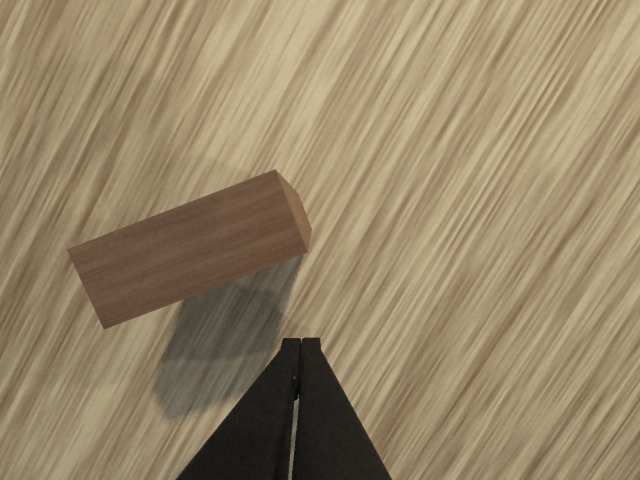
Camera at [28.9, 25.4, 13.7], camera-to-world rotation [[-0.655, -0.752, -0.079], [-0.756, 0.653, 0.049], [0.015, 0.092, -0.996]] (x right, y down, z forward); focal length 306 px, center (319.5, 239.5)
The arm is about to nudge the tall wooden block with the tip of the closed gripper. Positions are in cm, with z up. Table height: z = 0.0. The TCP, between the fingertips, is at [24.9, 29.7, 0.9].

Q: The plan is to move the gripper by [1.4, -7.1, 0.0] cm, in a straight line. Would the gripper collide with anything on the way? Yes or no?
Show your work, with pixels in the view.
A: Path of the gripper's tip: [301, 347] to [407, 215]
Height above the table: 0.9 cm to 0.9 cm
Nothing is in the way.
Answer: No

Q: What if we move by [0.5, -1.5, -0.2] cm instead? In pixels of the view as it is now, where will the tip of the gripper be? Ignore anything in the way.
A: [320, 314]
